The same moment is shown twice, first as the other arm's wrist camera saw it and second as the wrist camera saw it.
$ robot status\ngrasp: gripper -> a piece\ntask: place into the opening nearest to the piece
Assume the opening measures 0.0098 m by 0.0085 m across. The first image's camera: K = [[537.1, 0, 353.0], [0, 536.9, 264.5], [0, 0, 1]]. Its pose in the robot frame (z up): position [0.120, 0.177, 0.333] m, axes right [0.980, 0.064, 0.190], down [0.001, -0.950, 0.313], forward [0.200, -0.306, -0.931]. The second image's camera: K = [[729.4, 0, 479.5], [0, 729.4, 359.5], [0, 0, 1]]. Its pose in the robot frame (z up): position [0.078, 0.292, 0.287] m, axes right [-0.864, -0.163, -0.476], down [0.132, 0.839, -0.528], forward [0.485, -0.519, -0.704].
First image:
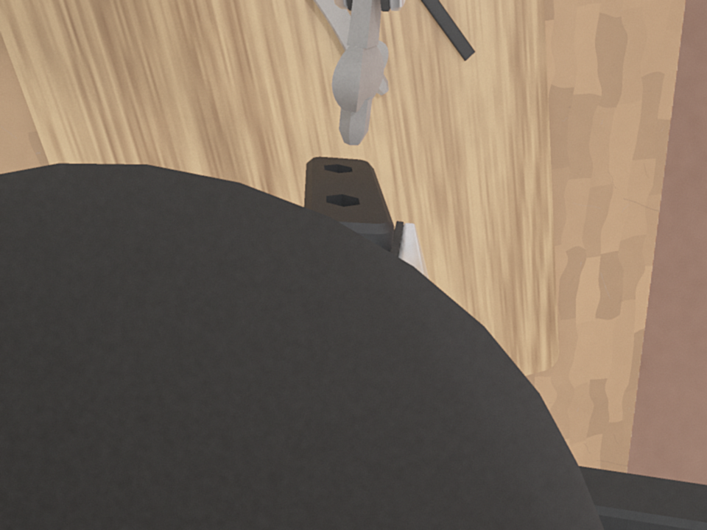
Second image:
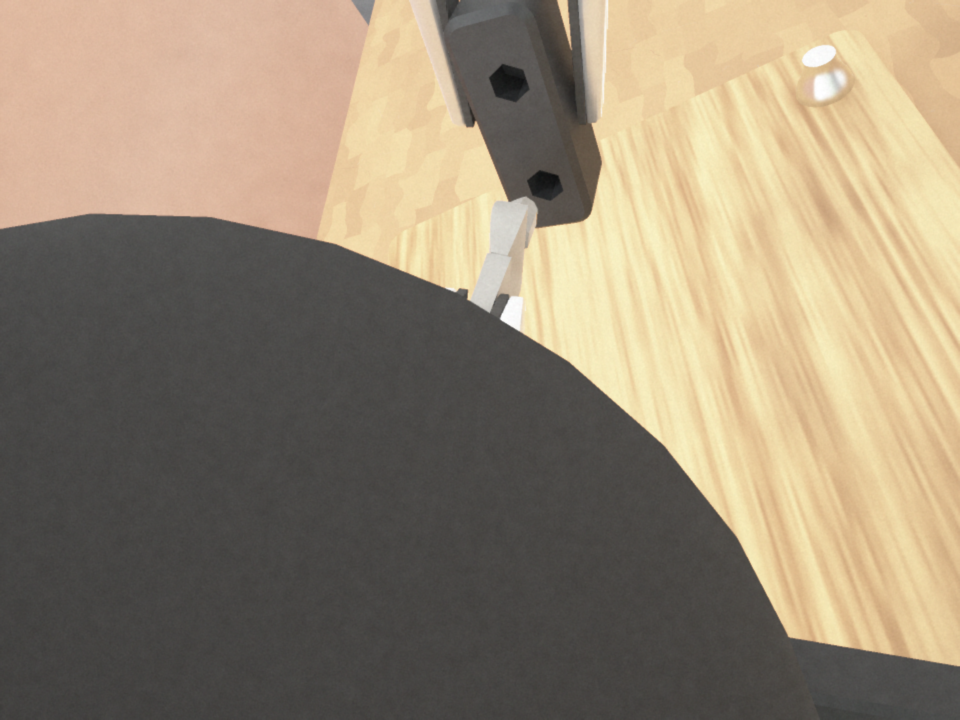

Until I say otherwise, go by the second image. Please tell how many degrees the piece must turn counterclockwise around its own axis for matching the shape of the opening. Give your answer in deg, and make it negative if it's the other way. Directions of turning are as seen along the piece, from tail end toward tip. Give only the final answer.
+21
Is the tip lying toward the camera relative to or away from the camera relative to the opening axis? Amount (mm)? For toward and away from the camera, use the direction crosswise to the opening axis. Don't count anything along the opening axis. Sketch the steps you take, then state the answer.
The second image: tip at x=525, y=204, opening at x=545, y=185
The first image: tip at x=352, y=143, opening at x=338, y=168
Let g be the gap along the axis, d the offset away from the second image's camera, and s the offset to the right in the second image
s ≈ -3.5 mm
In the second image it looks 5.8 mm out along the axis: 0.61 g + 0.79 d + 0.01 s = 5.8
In the first image it looks 7.8 mm out along the axis: 0.96 g + 0.24 d + 0.12 s = 7.8
Solving: g = 8.3 mm, d = 1.0 mm
Answer: Away, 1.0 mm
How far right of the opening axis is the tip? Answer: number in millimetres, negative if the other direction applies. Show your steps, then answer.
Tip at x=525, y=204, opening at x=545, y=185
Gap along the axis ≈ 8.3 mm
Pushed straight in, it lands at x=531, y=184
Its miss has a component of 13.5 px left
Scale that way ≈ 3.88 px/mm
Offset = 13.5 / 3.88 = 3.5 mm
Answer: -3.5
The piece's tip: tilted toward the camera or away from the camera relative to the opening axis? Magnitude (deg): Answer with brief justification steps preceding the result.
Tip at x=525, y=204
30 mm back along its center line: x=495, y=282
If it were straight, that would be at x=499, y=287
The difference has a component of 3.8 px toward the camera
At about 3.1 px/mm, that's 3.8 / 3.1 = 1.2 mm
Its tail end leans asin(1.2 / 30) = 2° that way, so its tip points away from the camera
Answer: Away, 2°
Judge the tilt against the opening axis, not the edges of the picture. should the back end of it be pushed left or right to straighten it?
right
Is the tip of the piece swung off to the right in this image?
Yes.
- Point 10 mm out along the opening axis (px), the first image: x=340, y=135
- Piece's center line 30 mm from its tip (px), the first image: x=364, y=34
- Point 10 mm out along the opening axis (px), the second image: x=538, y=210
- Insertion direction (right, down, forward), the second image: [0.23, -0.76, 0.61]
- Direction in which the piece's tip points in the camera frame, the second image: [0.26, -0.72, 0.65]
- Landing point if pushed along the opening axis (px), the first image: x=349, y=170
